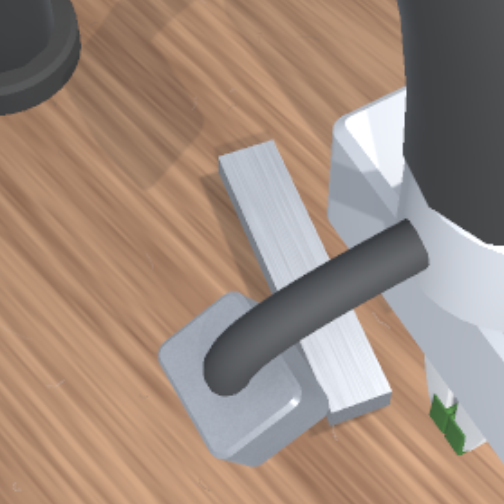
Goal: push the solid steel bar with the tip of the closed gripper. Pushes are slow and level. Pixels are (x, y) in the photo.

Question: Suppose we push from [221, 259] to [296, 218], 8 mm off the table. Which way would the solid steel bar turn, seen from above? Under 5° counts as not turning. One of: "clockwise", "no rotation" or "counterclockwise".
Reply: clockwise
